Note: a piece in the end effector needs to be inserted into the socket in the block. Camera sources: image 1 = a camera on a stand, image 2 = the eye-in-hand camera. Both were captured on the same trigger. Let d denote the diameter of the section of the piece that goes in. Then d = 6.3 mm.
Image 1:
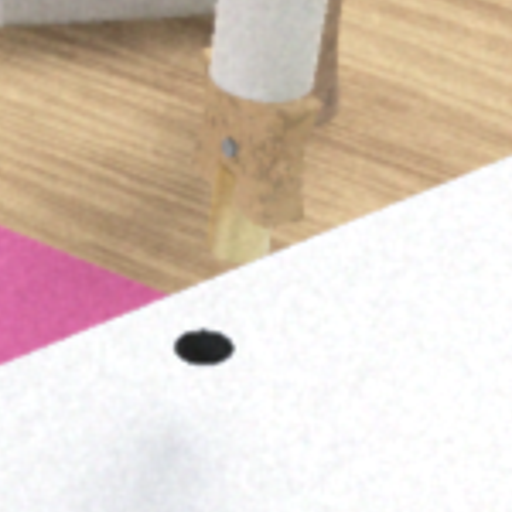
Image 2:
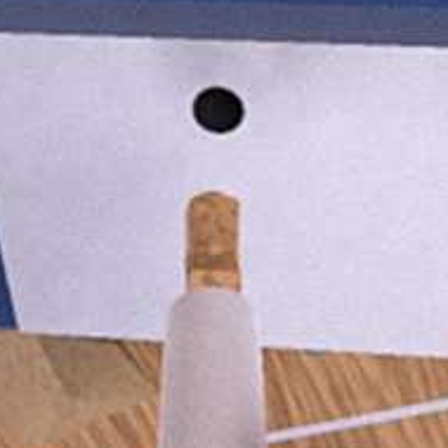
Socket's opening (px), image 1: (203, 347)
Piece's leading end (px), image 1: (237, 247)
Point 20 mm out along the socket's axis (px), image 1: (209, 189)
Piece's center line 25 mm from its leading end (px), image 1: (268, 26)
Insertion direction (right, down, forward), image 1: [-0.05, 0.85, 0.52]
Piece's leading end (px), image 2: (212, 211)
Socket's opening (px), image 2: (218, 110)
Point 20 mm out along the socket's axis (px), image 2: (198, 211)
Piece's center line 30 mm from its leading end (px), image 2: (212, 393)
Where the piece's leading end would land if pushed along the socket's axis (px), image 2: (225, 138)
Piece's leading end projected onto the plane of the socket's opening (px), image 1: (232, 364)
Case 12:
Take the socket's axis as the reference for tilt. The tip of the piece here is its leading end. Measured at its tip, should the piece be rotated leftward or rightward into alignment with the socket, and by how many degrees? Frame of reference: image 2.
Rightward, 6°
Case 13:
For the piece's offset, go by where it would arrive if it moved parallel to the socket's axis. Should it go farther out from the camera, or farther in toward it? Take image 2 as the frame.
Farther in toward the camera, 3.7 mm.
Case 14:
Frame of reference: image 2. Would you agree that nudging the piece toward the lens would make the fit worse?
No
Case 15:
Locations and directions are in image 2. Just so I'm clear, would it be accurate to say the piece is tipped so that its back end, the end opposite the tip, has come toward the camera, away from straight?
Yes
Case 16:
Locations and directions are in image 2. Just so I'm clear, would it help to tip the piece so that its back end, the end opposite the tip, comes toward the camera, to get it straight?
No
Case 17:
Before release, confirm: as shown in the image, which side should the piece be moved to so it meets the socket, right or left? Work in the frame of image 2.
Left
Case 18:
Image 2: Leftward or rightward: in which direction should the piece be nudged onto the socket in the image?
Leftward
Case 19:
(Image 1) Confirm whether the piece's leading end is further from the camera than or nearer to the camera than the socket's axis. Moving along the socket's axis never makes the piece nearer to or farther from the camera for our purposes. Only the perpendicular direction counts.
Nearer
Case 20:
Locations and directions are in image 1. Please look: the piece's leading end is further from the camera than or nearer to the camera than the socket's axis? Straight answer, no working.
Nearer
